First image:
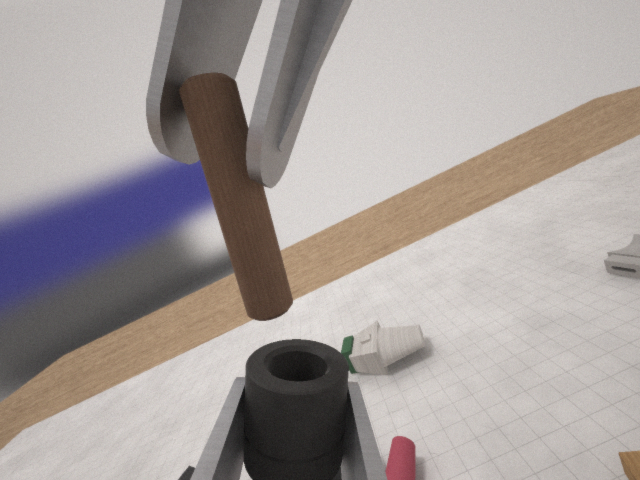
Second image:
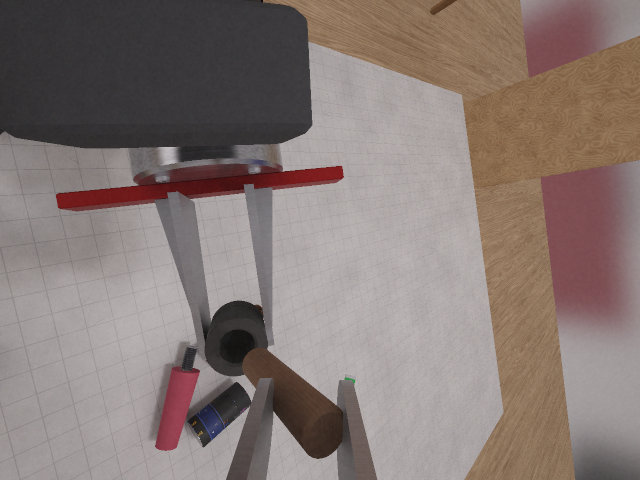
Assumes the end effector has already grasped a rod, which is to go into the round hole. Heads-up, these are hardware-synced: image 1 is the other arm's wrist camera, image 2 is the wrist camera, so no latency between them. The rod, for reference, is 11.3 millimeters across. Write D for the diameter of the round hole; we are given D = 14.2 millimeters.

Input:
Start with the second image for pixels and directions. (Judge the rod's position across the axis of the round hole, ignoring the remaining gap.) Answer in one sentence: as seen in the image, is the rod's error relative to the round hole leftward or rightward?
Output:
Its error is rightward.
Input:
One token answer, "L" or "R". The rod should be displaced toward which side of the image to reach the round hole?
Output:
L
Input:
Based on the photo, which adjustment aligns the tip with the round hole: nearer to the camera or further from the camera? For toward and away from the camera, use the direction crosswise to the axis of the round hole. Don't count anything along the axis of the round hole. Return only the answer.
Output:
Nearer
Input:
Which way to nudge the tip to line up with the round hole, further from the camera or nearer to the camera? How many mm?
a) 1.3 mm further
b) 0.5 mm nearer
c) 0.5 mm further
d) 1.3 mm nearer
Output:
d
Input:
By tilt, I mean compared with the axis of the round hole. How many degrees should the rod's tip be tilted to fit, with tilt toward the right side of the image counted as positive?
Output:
14.7°
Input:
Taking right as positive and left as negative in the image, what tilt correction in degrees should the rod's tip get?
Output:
14.7°
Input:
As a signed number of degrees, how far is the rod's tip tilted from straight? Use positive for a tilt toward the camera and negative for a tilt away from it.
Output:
-8.3°
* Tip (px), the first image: [271, 311]
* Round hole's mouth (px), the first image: [297, 361]
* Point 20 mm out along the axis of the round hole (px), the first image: [301, 279]
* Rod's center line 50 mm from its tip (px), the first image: [209, 89]
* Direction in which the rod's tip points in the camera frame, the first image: [0.21, 0.95, 0.24]
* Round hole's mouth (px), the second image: [236, 347]
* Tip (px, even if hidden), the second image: [256, 362]
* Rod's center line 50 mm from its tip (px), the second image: [323, 430]
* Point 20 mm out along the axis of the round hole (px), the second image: [235, 374]
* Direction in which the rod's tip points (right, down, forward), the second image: [-0.48, 0.05, 0.88]
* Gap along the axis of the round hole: 11.4 mm
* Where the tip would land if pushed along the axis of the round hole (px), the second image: [255, 348]
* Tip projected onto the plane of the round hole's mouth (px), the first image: [270, 355]
